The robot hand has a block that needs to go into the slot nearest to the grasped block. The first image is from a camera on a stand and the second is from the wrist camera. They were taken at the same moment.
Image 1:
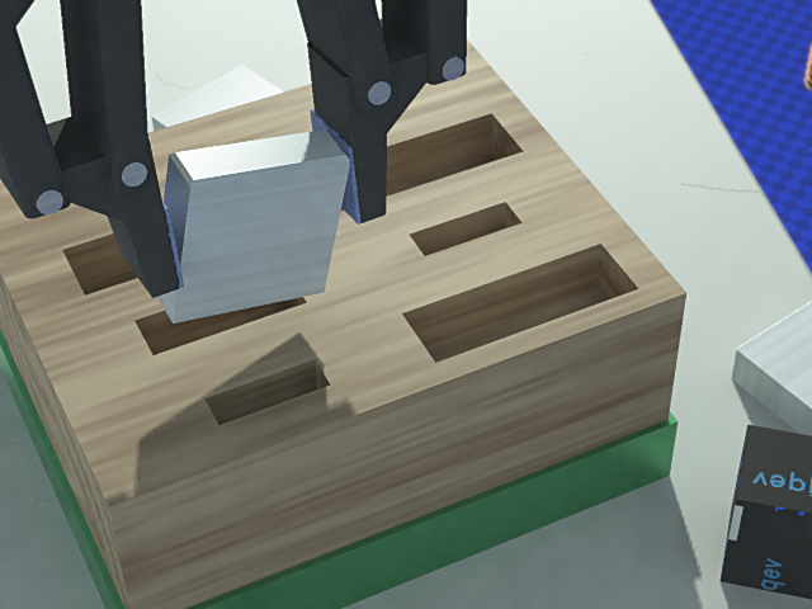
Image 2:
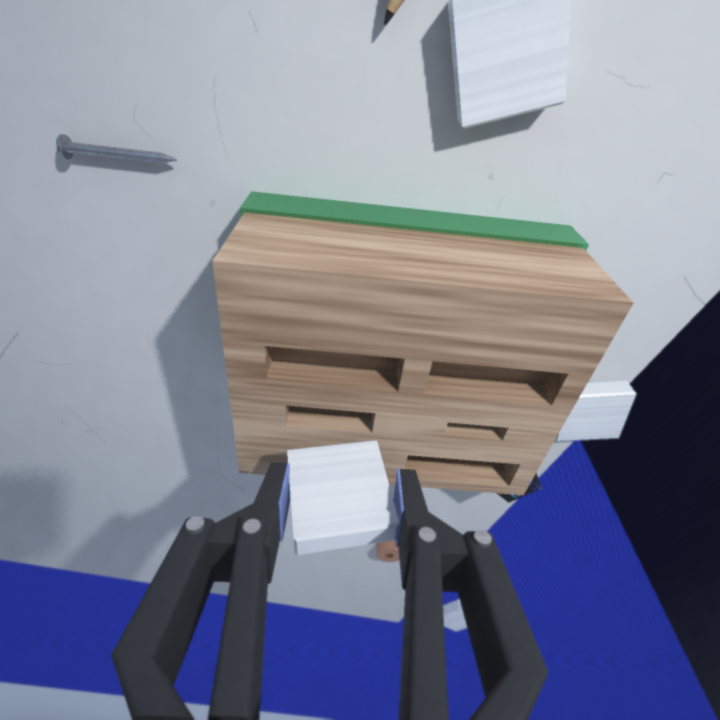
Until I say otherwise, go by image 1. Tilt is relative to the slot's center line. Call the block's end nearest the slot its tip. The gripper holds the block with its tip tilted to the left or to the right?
The tip is tilted to the left.
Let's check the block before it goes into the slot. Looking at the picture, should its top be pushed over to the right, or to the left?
Left
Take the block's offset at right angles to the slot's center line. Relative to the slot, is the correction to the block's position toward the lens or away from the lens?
Away from the lens
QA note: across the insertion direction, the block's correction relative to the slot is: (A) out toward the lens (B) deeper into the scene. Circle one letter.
B
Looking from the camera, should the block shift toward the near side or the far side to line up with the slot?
Far side
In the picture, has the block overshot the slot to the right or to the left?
It has overshot to the right.
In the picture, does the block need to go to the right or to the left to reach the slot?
It needs to go to the left.
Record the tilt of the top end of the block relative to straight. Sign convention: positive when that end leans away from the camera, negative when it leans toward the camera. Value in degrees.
3°
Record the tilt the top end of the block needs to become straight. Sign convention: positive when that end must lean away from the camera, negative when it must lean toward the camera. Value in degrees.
-3°
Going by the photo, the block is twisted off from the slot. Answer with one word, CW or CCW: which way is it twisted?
CCW
